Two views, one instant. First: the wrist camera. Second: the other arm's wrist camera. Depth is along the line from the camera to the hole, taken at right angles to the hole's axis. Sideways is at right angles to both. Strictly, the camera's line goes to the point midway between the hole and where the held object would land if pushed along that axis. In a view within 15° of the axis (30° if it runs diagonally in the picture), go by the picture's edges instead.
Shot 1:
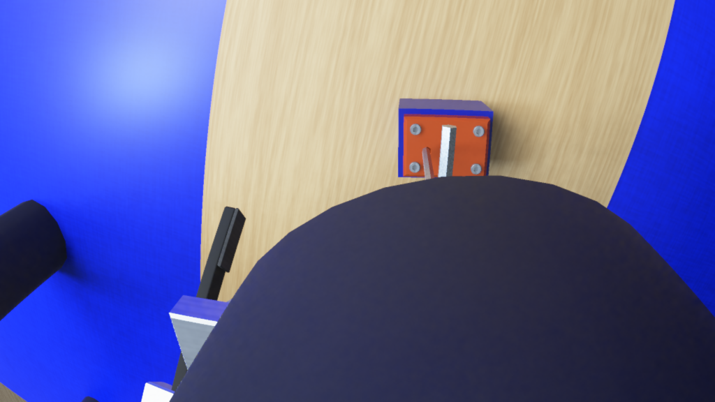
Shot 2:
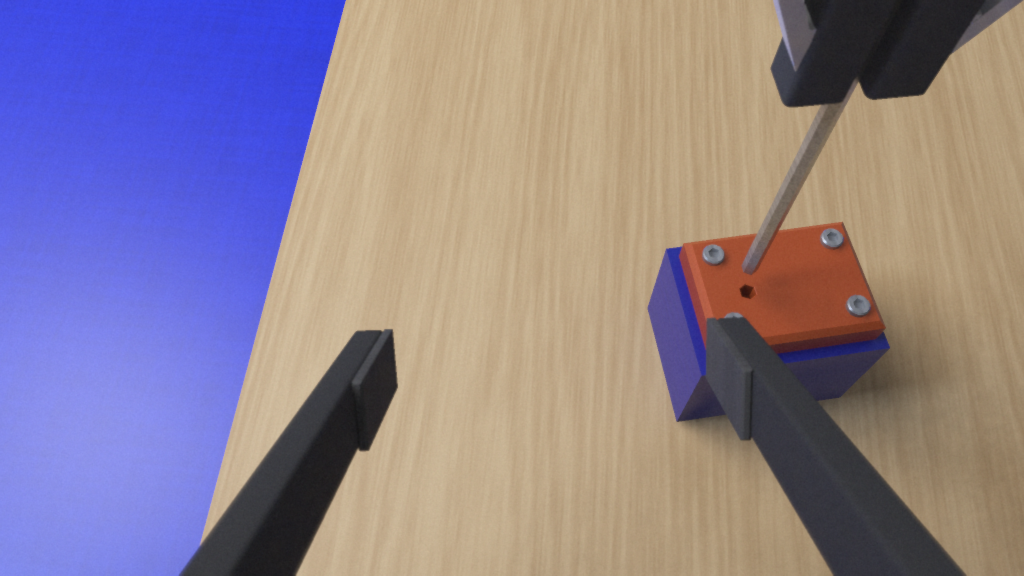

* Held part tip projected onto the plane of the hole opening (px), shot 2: x=741, y=284
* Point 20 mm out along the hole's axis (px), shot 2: x=772, y=247
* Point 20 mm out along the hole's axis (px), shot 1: x=429, y=164
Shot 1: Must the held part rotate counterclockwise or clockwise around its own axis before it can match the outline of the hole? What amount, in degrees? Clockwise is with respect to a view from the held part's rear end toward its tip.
2° counterclockwise
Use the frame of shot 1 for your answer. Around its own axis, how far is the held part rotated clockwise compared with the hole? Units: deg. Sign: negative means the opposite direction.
2
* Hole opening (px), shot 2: x=748, y=291
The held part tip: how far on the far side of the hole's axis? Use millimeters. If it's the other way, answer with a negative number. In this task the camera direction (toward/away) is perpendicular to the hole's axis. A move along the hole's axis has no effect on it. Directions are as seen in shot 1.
-2
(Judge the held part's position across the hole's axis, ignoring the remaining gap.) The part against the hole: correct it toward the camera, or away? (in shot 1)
away
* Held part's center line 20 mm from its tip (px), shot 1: x=427, y=164
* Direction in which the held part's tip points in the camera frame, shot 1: [0.12, -0.39, 0.91]
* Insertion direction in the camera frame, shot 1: [0.12, -0.39, 0.91]
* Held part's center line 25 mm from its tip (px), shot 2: x=780, y=206
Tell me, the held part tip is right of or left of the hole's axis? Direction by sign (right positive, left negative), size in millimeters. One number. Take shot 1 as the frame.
-1
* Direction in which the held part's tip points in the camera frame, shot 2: [0.01, 0.47, 0.88]
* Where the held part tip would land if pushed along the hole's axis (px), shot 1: x=425, y=146
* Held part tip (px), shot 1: x=425, y=150
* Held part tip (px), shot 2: x=749, y=268
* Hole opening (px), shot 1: x=427, y=151
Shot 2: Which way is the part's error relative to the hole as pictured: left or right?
Left
